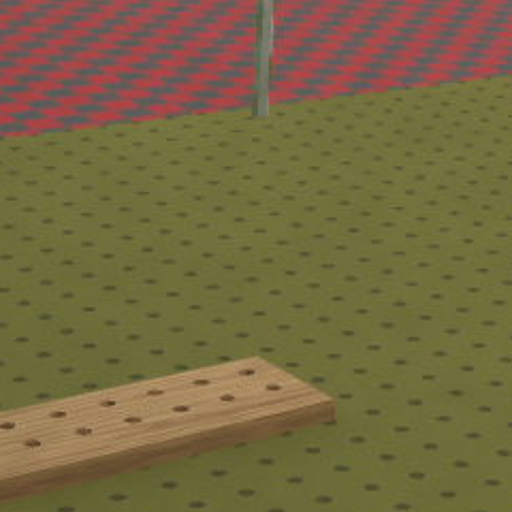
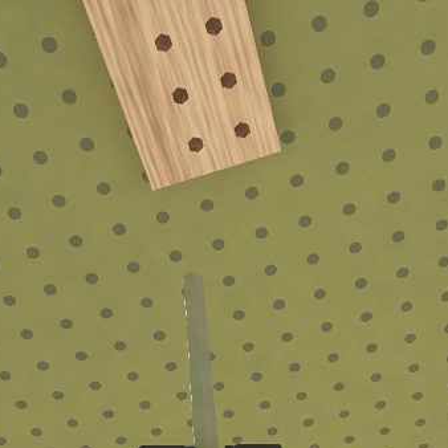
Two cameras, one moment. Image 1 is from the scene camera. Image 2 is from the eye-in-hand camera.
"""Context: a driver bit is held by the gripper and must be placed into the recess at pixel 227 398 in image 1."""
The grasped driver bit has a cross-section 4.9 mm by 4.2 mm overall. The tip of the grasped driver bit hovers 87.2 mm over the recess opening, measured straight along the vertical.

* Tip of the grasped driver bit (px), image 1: (259, 116)
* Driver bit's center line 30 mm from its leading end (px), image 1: (265, 12)
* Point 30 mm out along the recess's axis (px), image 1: (225, 305)
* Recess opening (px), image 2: (180, 95)
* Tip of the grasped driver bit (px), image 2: (193, 279)
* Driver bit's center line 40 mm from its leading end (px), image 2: (202, 401)
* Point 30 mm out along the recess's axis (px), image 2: (185, 134)
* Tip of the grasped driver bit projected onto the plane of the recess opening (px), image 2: (176, 132)
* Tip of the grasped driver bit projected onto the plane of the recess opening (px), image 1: (265, 395)

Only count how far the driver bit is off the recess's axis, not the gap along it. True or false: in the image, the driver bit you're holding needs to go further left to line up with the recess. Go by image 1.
True

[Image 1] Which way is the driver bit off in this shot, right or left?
It's off to the right.

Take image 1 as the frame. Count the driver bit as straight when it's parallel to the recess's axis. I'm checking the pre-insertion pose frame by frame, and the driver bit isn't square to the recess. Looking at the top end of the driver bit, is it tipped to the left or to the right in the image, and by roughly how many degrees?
To the right, about 4°

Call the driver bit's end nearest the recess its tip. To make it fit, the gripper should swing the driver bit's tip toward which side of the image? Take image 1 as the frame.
Right

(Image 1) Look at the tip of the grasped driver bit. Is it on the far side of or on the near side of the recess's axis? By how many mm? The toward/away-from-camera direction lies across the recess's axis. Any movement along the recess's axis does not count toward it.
Far side, 1.6 mm
